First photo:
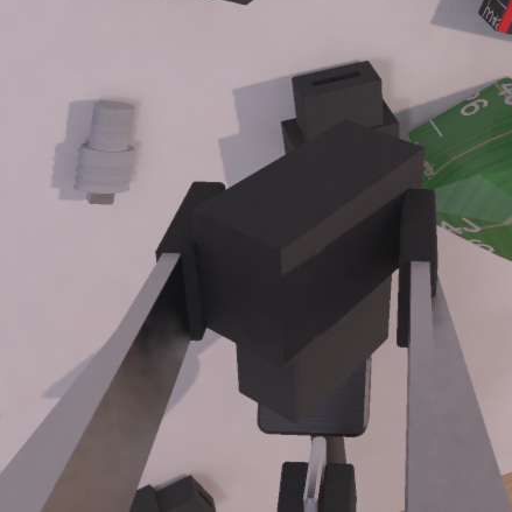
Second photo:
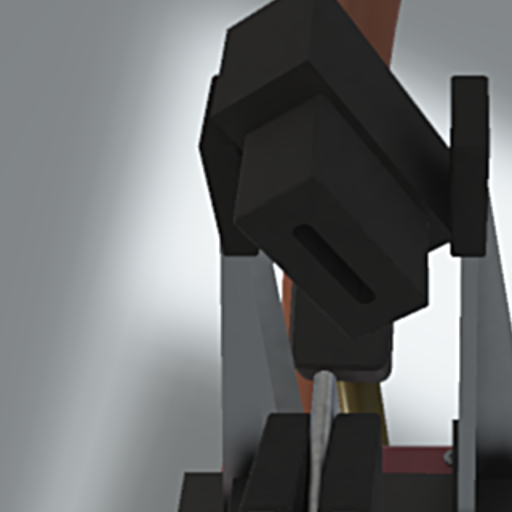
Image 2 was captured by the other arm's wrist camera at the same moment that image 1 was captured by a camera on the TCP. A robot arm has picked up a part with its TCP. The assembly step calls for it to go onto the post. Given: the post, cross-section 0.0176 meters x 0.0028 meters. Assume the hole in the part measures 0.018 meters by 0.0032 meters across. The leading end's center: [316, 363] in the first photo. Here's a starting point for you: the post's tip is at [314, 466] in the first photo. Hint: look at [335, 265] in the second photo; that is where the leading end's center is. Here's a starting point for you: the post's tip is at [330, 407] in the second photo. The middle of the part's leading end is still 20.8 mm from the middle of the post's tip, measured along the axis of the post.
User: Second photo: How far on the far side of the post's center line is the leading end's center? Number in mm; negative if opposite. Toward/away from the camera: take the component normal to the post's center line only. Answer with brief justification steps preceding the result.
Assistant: Leading end at [335, 265], post at [330, 407]
Gap along the axis ≈ 20.8 mm
Pushed straight on, it lands at [326, 378]
Its miss has a component of 28.8 px toward the camera
Scale that way ≈ 4.41 px/mm
Offset = 28.8 / 4.41 = 6.5 mm
Answer: -6.5

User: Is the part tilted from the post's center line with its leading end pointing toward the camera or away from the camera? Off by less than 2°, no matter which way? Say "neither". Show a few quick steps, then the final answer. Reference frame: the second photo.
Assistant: Leading end at [335, 265]
30 mm back along its center line: [342, 139]
If it were straight, that would be at [346, 130]
The difference has a component of 8.9 px away from the camera
At about 4.85 px/mm, that's 8.9 / 4.85 = 1.8 mm
Its tail end leans asin(1.8 / 30) = 3° that way, so its leading end points toward the camera
Answer: toward

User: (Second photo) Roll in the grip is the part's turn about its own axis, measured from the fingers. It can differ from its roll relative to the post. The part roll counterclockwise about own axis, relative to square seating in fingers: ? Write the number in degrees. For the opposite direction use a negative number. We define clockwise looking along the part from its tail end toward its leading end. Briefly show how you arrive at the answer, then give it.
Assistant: Across its leading end, its midline runs from [294, 285] to [377, 244]
Square in the fingers, that would run from [284, 266] to [386, 264]
So it's rolled about 32° clockwise
Answer: -32

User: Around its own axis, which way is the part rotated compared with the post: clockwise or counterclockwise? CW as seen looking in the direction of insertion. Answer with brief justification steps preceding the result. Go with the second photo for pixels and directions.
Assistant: Across its leading end, its midline runs from [294, 285] to [377, 244]
Matched to the post, that would run from [284, 266] to [386, 264]
So it's rolled about 32° clockwise
Answer: clockwise
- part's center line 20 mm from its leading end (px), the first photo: [317, 282]
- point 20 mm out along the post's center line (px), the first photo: [313, 389]
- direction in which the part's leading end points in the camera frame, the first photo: [-0.06, 0.85, 0.52]
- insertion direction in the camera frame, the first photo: [-0.04, 0.88, 0.47]
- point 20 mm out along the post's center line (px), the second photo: [338, 300]
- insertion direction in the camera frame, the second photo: [0.00, 0.80, -0.60]
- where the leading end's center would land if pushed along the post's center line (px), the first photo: [318, 441]

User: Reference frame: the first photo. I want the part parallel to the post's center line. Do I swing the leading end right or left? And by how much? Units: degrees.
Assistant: right, 1°

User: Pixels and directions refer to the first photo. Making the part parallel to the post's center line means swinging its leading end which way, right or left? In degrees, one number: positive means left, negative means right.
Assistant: -1
